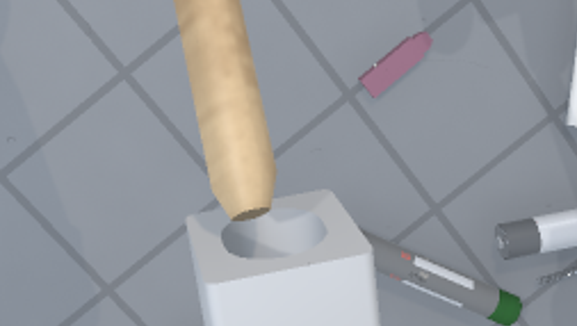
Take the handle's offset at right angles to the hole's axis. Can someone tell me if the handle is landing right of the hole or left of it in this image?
It's landing left of it.
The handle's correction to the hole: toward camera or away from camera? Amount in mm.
Away from camera, 3.5 mm.
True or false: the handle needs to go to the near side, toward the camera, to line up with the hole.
False
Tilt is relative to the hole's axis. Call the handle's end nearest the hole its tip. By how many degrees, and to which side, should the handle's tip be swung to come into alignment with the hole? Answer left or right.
3 degrees, left
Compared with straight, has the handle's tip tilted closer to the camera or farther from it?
Closer to the camera.
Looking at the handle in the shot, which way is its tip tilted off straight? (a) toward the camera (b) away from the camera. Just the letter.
a
